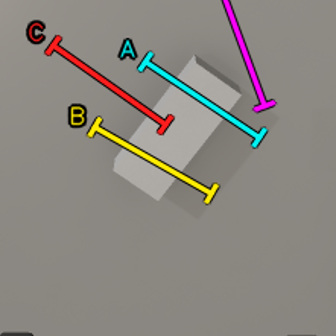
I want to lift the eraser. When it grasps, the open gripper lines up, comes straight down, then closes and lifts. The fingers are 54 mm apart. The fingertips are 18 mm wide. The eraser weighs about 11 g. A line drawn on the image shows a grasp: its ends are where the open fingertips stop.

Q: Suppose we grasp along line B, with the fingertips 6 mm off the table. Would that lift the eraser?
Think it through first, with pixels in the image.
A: Open fingertips: [94, 127] and [211, 193]
Way in: clear.
The fingers overlap it by 6 mm from their tips.
Width at the pads: 22 mm
Once gripped, the pads press on it head-on.
Weight: about 11 g
Center of mass: [176, 127], 17 mm horizontally from the middle of where it's gripped
The pads can hold that.
Answer: Yes.
